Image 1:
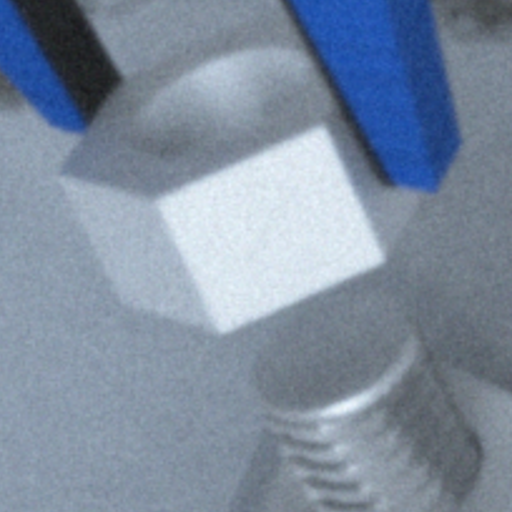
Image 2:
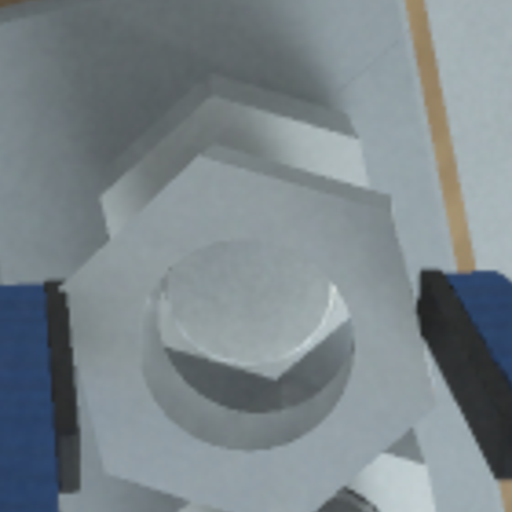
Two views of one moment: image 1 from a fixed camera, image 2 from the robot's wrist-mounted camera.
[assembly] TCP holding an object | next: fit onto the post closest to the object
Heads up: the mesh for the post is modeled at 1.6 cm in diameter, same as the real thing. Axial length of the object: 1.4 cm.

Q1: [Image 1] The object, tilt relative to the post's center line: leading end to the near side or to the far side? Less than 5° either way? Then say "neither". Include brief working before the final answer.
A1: If it were straight, the object would be seen about 54° from end-on
It's seen about 64° from end-on
Its rear end leans 64 - 54 = 10° to the far side, so its leading end points to the near side
Answer: near side
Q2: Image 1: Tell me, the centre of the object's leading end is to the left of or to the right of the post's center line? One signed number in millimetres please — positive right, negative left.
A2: +0.9
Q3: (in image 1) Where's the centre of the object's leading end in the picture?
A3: [281, 235]
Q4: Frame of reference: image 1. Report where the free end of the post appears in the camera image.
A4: [331, 352]
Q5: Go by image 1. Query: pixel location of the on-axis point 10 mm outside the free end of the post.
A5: [287, 269]
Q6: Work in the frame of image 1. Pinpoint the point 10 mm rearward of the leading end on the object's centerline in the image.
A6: [235, 137]
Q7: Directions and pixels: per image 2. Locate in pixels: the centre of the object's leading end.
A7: [256, 317]
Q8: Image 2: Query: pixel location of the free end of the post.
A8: [249, 286]
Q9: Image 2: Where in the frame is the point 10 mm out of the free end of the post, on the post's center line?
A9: [254, 319]
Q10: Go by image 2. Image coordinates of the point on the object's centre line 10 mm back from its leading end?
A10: [247, 337]
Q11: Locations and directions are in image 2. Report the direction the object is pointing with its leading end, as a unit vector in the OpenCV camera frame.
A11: [0.21, -0.13, 0.97]
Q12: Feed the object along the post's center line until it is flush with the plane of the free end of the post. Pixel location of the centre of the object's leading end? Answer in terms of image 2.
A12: [250, 274]
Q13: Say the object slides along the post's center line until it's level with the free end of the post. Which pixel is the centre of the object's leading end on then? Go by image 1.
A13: [337, 343]
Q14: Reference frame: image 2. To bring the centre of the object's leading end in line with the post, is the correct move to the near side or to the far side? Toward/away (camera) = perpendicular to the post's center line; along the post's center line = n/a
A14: far side
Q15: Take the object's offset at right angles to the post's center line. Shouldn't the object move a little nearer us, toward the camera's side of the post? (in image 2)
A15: No
